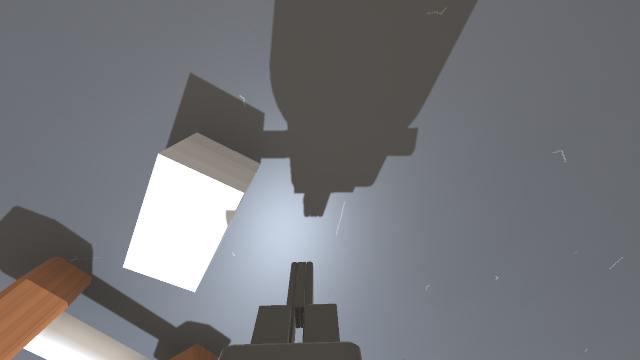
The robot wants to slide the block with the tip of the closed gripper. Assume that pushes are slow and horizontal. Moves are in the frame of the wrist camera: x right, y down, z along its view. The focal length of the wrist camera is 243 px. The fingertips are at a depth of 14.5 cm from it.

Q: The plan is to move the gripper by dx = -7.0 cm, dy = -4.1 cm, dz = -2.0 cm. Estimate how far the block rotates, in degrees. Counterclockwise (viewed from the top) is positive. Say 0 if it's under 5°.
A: 44

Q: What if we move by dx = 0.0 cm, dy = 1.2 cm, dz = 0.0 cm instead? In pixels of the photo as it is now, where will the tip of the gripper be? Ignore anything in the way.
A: (302, 291)

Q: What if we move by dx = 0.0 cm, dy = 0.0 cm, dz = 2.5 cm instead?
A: (305, 257)
